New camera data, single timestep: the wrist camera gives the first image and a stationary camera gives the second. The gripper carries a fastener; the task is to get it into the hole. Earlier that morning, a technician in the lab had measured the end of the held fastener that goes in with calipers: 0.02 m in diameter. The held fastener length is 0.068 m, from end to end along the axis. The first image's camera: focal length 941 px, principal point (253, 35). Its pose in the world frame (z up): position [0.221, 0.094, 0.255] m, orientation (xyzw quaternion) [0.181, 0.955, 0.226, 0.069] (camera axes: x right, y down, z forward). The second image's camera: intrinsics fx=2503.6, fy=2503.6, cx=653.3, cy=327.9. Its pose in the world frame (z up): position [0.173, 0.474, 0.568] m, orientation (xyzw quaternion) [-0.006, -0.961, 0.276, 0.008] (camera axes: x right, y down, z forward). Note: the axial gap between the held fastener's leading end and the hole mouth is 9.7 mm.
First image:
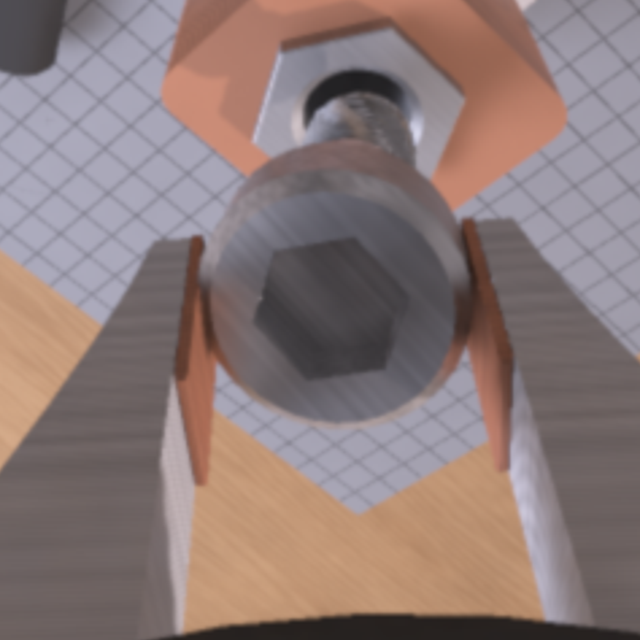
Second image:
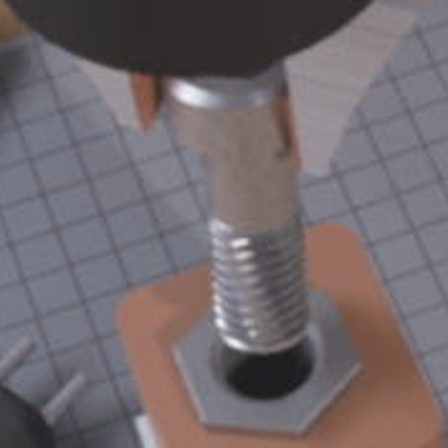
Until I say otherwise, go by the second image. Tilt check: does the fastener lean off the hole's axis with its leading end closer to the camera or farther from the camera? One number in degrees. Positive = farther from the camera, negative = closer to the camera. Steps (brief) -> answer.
If it were straight, the fastener would be seen about 33° from end-on
It's seen about 52° from end-on
Its rear end leans 52 - 33 = 19° farther from the camera, so its leading end points closer to the camera
=> -19
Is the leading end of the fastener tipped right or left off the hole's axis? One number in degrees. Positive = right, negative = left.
-5
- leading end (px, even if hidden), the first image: (360, 144)
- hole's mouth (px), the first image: (357, 122)
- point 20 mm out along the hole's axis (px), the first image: (362, 184)
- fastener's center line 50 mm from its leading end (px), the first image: (341, 248)
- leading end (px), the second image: (265, 326)
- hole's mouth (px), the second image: (267, 354)
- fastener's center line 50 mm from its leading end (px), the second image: (245, 132)
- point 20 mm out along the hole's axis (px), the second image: (255, 305)
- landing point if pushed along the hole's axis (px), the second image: (270, 349)
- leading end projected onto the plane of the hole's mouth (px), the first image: (358, 115)
